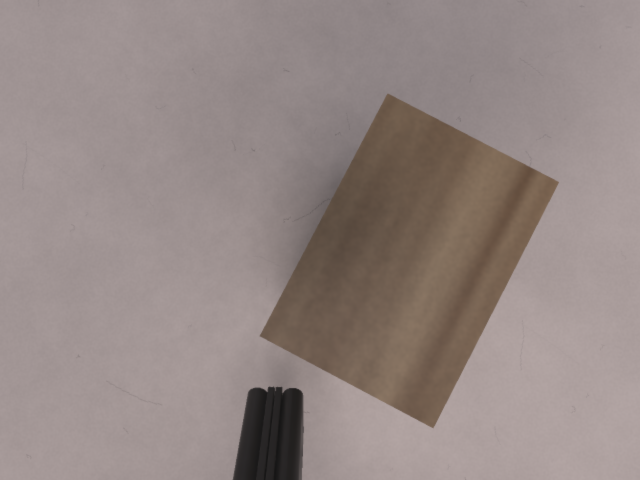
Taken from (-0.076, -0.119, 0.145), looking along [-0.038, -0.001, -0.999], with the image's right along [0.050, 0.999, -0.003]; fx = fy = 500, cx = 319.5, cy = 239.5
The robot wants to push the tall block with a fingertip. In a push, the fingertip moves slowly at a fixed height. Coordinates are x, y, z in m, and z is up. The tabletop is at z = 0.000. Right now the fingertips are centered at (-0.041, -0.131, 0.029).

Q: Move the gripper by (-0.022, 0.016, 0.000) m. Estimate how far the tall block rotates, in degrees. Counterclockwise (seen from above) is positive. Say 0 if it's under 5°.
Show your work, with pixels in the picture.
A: The push goes from (276, 411) to (342, 310).
In the picture, it goes mostly up.
The center of mass is at (381, 258).
The push's line passes through the center of mass.
Pushing up, through the center of mass, slides it with almost no turn.
Answer: 0

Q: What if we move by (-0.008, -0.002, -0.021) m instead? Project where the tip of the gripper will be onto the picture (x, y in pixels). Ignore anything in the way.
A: (274, 359)

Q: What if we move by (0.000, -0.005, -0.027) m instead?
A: (268, 383)
